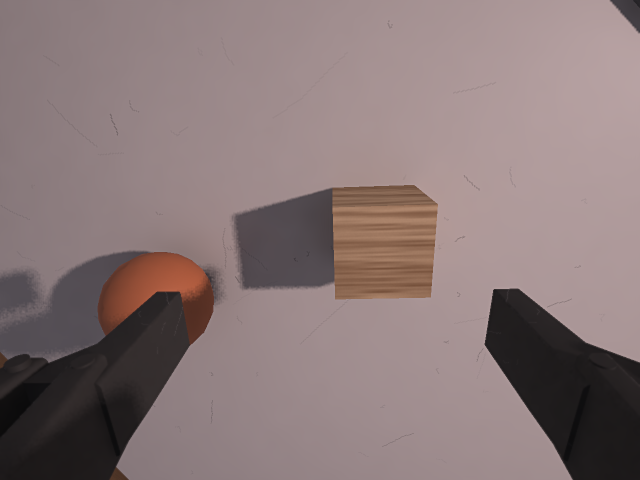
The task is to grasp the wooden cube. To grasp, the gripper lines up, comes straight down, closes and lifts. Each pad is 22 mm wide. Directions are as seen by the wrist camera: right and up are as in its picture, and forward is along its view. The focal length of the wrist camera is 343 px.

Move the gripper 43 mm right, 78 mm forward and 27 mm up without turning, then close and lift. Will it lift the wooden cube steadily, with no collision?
Yes
